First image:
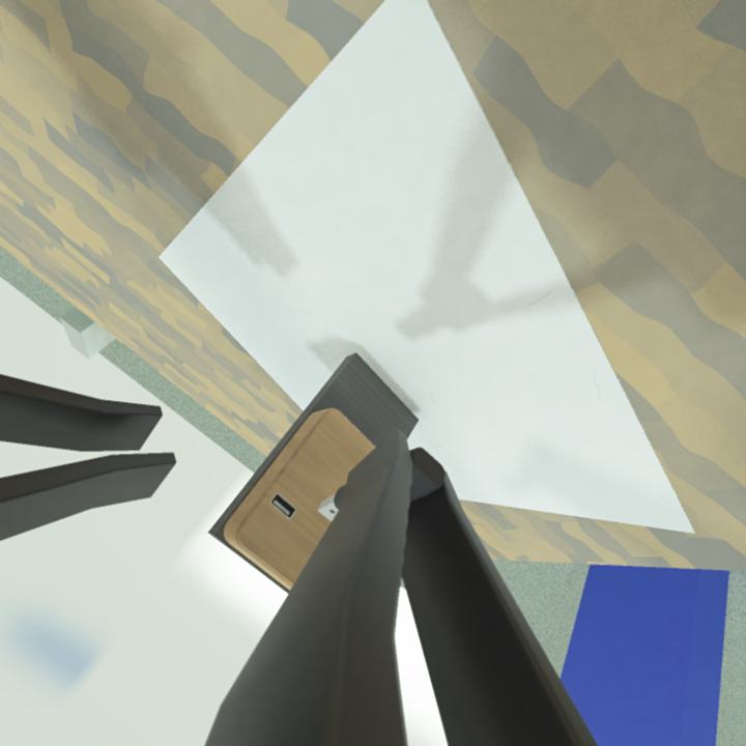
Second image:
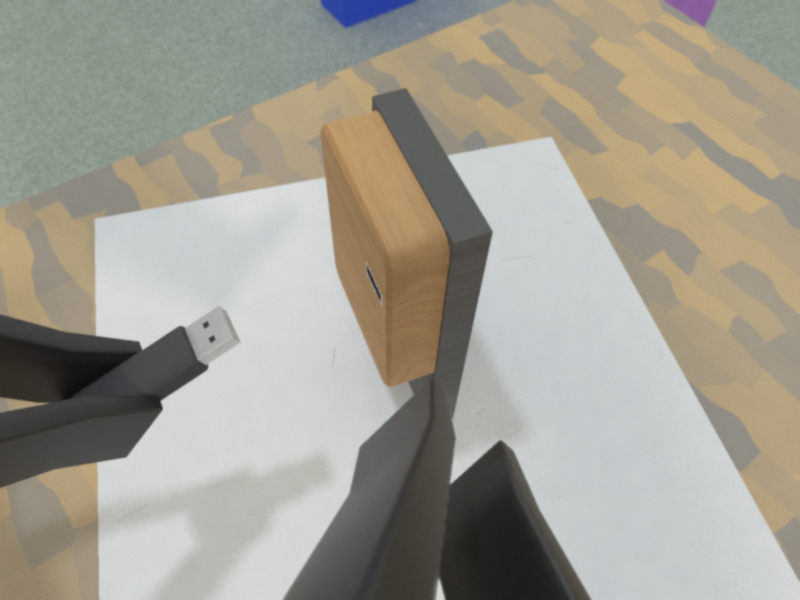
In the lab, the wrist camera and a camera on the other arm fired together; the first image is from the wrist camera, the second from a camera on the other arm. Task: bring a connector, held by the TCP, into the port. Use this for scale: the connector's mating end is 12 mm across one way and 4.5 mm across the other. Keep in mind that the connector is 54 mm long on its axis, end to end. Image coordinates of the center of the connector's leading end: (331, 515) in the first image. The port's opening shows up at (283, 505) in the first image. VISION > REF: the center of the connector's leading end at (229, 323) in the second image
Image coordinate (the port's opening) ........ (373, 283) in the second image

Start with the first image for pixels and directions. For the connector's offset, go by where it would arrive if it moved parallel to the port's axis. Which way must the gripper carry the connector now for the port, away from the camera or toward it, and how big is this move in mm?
Toward the camera, 1.1 mm.

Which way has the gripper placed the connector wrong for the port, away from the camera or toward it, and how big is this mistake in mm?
Away from the camera, 1.1 mm.

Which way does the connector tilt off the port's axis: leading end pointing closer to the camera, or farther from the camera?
Closer
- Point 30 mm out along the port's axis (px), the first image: (313, 510)
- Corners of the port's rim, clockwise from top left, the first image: (277, 493), (295, 509), (289, 518), (270, 502)
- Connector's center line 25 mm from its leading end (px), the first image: (371, 494)
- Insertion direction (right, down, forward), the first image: [-0.57, 0.19, 0.80]
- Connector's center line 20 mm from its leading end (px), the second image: (171, 362)
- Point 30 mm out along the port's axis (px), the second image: (276, 314)
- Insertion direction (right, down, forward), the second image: [0.93, -0.30, 0.21]
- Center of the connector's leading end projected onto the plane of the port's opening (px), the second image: (372, 279)
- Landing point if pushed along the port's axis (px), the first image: (285, 508)

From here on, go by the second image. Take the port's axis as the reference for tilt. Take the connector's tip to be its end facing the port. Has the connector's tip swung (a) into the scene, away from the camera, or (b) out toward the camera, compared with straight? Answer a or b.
b

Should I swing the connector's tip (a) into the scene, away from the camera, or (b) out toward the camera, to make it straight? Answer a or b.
a
